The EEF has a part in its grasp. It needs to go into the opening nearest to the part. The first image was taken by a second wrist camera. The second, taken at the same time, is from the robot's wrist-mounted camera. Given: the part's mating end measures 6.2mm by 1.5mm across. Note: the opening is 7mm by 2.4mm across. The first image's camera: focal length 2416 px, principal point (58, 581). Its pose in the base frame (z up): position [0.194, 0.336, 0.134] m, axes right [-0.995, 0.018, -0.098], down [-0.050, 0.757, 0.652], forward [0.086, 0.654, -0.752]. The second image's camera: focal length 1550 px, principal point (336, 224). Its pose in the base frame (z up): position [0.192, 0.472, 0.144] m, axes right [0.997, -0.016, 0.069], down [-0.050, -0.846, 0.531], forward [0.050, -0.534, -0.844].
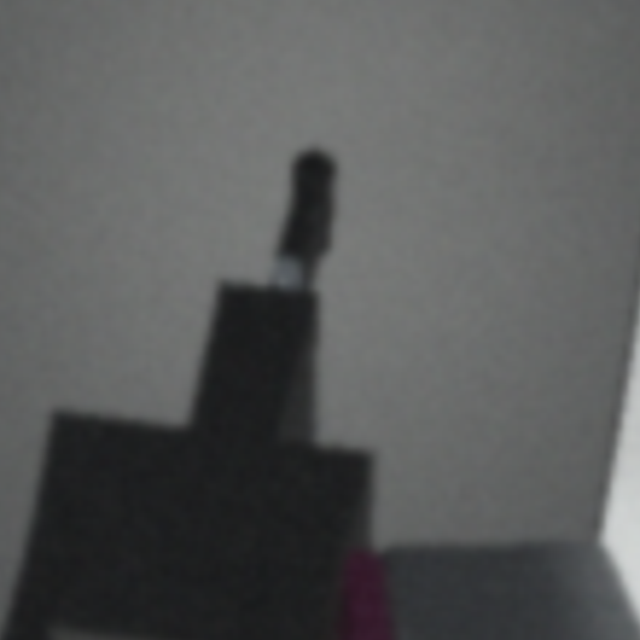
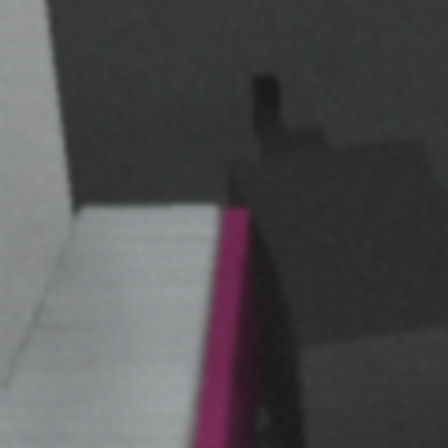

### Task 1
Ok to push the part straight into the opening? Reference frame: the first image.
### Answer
Not yet. Swing the part's tail end 9° to the right and 7° toward the viewer, pivoting on its tip. Shift the part 2 mm away from the viewer. Then push it straight in.
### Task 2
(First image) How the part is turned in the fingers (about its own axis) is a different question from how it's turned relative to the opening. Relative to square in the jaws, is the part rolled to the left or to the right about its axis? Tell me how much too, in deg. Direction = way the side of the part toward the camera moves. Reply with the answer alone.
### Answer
left, 1°
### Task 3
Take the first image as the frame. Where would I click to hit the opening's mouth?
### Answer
(311, 205)
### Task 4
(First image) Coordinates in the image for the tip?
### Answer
(313, 199)
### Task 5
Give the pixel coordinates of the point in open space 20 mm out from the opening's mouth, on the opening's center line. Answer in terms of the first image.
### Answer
(303, 427)
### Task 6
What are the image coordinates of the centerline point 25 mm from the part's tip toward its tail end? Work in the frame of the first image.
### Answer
(221, 535)
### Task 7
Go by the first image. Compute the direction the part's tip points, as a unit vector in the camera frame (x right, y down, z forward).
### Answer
[0.24, -0.73, 0.64]
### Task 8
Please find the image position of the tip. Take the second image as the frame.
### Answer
(267, 131)
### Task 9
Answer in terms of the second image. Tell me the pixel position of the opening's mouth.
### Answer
(266, 107)
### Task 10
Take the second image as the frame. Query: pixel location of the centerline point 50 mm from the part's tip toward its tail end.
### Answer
(410, 420)
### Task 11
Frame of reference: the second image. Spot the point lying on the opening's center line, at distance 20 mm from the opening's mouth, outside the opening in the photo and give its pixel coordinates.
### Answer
(274, 225)
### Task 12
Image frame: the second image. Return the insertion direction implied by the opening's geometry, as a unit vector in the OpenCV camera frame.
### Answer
[-0.07, -0.53, 0.84]
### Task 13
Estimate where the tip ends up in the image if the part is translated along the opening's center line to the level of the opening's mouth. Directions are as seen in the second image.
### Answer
(266, 122)
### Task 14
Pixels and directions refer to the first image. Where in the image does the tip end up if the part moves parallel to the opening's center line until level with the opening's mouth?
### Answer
(314, 181)
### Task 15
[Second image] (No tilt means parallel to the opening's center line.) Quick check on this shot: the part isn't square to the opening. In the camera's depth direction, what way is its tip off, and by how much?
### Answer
Away from the camera, 7°
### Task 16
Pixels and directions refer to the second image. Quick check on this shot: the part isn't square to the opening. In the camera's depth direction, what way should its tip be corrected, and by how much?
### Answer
Toward the camera, 7°
